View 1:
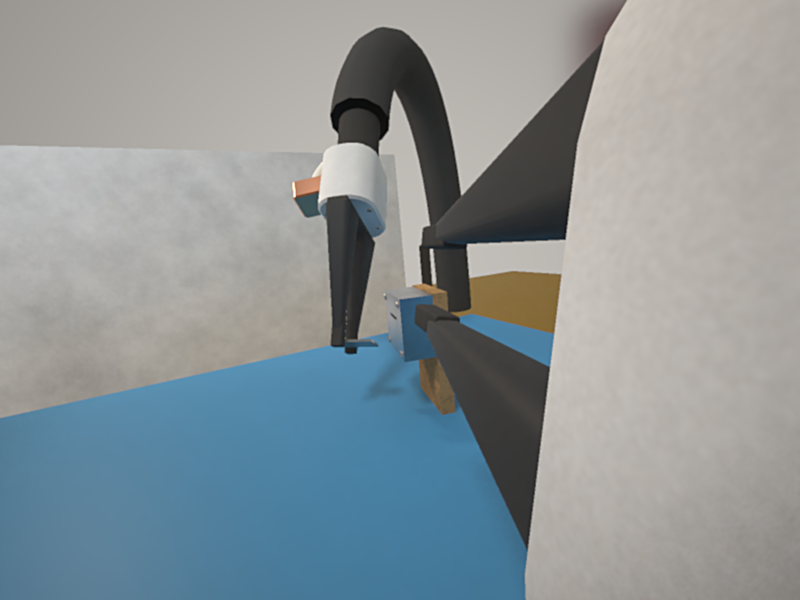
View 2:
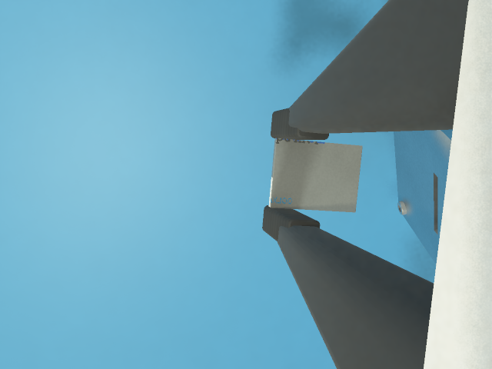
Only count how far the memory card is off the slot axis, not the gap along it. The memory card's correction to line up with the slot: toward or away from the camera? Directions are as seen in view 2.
Toward
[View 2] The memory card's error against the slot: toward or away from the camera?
Away
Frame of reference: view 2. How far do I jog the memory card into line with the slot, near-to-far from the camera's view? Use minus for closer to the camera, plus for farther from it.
-15.1 mm
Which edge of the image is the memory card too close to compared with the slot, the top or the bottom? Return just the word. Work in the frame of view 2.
top
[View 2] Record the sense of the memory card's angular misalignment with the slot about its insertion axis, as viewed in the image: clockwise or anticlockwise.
anticlockwise
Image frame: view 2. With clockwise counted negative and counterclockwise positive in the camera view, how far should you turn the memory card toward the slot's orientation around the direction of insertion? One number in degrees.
-29°
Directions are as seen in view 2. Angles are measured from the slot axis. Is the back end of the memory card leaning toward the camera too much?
Yes
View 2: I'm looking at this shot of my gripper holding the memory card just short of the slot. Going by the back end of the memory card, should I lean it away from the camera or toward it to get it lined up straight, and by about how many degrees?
Away from the camera, 17°
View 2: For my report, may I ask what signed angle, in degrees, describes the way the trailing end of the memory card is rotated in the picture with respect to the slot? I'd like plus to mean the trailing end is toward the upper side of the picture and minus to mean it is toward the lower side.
+18°
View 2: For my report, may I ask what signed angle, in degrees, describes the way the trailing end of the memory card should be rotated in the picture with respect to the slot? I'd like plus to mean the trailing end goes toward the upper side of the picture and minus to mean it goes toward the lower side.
-18°
